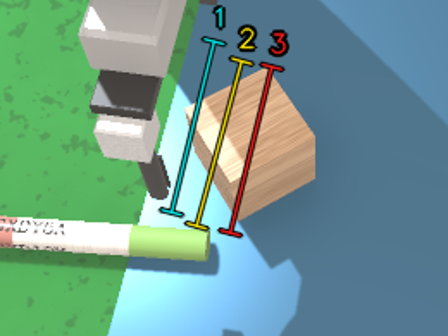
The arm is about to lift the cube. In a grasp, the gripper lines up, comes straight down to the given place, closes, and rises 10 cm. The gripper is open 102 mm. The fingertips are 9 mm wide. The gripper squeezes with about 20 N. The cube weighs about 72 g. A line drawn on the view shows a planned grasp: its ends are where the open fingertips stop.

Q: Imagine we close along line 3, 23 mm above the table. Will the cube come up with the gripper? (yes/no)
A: yes
